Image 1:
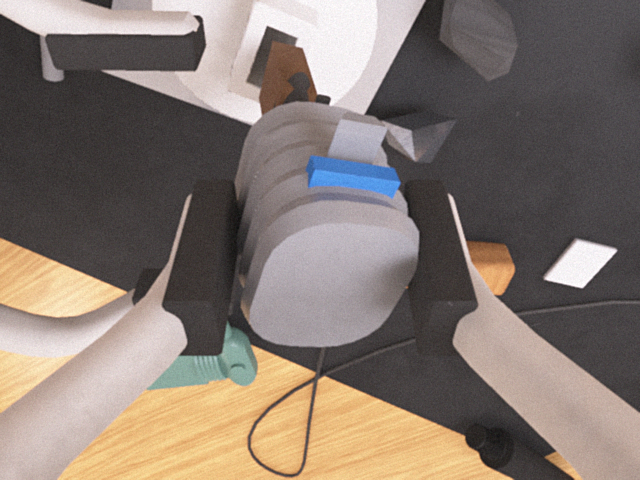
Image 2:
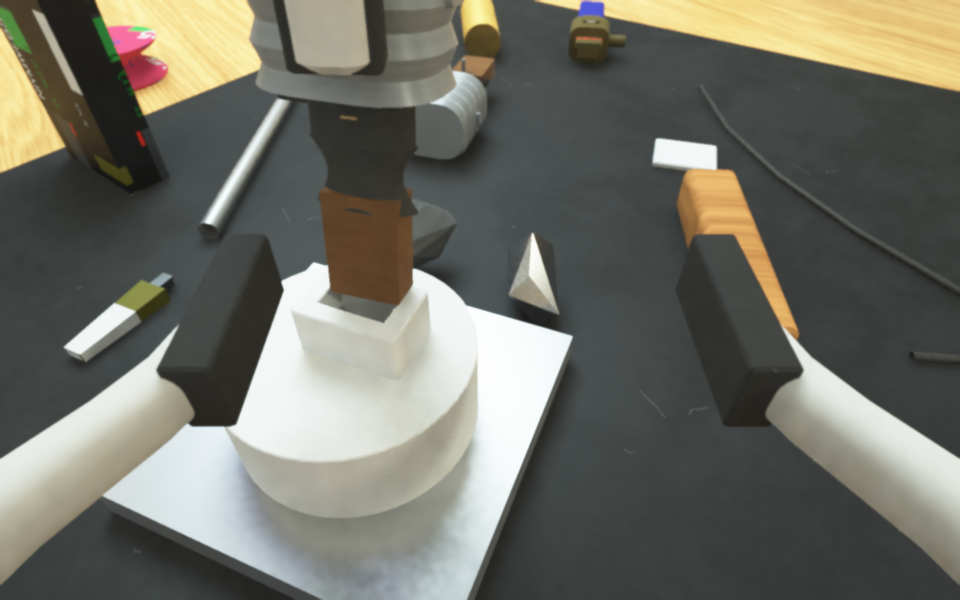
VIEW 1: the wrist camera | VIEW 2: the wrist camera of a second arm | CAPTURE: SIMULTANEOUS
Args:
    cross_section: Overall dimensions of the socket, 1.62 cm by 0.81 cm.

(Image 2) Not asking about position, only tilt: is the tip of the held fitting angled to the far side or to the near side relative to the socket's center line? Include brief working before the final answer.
Tip at (372, 289)
30 mm back along its center line: (363, 156)
If it were straight, that would be at (350, 167)
The difference has a component of 11.4 px to the far side
At about 2.75 px/mm, that's 11.4 / 2.75 = 4.1 mm
Its tail end leans asin(4.1 / 30) = 8° that way, so its tip points to the near side
Final answer: Near side

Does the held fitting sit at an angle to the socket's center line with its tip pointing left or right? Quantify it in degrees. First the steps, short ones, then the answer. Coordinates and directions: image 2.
Tip at (372, 289)
30 mm back along its center line: (363, 156)
If it were straight, that would be at (350, 167)
The difference has a component of 15.6 px right
At about 5.49 px/mm, that's 15.6 / 5.49 = 2.8 mm
Its tail end leans asin(2.8 / 30) = 5° that way, so its tip points left
Final answer: Left, 5°

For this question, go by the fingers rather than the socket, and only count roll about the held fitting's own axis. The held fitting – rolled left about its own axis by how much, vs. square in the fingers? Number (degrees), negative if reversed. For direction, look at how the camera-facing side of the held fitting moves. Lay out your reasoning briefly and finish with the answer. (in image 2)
Across its tip, its midline runs from (340, 283) to (404, 296)
Square in the fingers, that would run from (337, 288) to (407, 290)
So it's rolled about 17° left
Final answer: 17

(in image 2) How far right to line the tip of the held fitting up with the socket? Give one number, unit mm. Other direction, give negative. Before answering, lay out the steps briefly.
Tip at (372, 289), socket at (359, 299)
Gap along the axis ≈ 0.8 mm
Pushed straight in, it lands at (372, 292)
Its miss has a component of 14.1 px right
Scale that way ≈ 4.71 px/mm
Offset = 14.1 / 4.71 = 3.0 mm
Final answer: -3.0

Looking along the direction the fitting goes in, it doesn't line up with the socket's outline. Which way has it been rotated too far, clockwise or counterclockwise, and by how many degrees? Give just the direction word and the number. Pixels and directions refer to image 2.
counterclockwise 6

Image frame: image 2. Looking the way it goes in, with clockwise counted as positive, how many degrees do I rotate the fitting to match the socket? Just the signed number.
+6

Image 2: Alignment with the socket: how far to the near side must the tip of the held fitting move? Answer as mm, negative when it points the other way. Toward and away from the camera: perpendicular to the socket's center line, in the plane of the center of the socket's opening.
1.5

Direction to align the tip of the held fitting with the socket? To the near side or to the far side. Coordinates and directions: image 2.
Near side
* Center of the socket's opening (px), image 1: (271, 61)
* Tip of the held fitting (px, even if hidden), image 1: (279, 71)
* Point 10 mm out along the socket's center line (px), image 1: (268, 78)
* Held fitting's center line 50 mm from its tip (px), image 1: (309, 196)
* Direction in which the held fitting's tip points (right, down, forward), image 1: [-0.17, -0.70, 0.69]
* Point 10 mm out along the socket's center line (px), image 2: (352, 263)
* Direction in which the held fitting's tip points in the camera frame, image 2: [-0.05, 0.83, 0.56]
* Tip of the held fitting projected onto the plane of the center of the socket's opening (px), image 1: (280, 70)

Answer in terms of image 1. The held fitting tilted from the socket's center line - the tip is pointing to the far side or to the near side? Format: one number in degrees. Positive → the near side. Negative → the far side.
2

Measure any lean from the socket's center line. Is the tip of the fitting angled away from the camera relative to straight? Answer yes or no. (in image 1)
no

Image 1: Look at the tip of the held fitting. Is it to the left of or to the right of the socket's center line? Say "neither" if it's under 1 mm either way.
Right

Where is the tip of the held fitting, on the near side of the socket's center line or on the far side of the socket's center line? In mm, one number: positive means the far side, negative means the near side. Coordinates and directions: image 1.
2.1

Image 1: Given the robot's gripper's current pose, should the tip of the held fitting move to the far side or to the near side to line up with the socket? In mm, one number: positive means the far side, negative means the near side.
-2.1
